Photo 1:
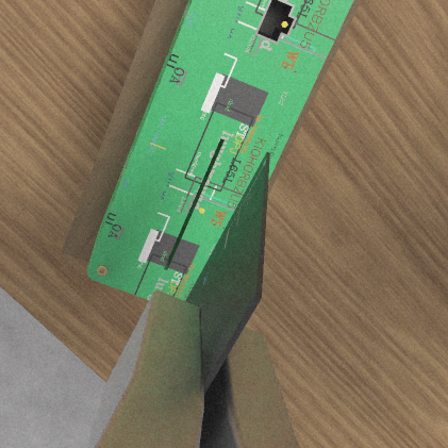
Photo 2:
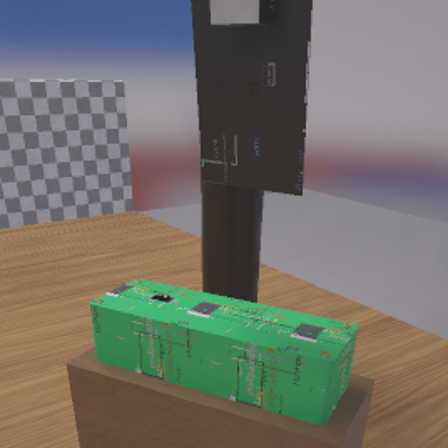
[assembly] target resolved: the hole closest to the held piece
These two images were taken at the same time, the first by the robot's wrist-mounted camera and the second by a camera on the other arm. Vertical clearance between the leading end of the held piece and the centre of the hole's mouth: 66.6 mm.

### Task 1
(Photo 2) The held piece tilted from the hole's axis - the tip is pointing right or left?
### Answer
right
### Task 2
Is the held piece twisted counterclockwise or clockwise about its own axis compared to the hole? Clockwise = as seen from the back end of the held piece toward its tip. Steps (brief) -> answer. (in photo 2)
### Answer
Across its tip, its midline runs from (205, 181) to (299, 195)
Matched to the hole, that would run from (203, 182) to (300, 194)
So it's rolled about 4° clockwise
Answer: clockwise
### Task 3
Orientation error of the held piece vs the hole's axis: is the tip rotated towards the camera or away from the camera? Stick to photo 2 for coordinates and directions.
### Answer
away
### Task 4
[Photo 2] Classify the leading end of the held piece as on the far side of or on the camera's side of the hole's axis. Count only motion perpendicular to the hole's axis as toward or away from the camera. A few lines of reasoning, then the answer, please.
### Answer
Photo 2: tip at (250, 188), hole at (273, 323)
Photo 1: tip at (220, 240), hole at (193, 207)
Let g be the gap along the axis, d the offset away from photo 2's camera, and s the offset to the right in photo 2
s ≈ -15.4 mm
In photo 2 it looks 63.4 mm out along the axis: 0.91 g + 0.41 d + 0.01 s = 63.4
In photo 1 it looks 7.0 mm across the axis (right is positive): 1.0 d - 0.02 s = 7.0
Solving: g = 66.8 mm, d = 6.7 mm
Answer: far side
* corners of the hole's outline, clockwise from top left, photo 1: (219, 140), (223, 142), (168, 268), (164, 267)
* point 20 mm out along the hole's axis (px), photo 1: (193, 227)
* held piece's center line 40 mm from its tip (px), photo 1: (205, 306)
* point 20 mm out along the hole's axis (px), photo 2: (275, 287)
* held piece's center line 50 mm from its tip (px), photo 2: (249, 66)
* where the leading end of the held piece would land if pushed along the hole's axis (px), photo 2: (245, 316)
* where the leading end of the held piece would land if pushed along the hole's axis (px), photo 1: (211, 166)
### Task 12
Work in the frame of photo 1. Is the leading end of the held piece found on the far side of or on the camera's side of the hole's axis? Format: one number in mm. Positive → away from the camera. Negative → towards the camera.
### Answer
-15.0
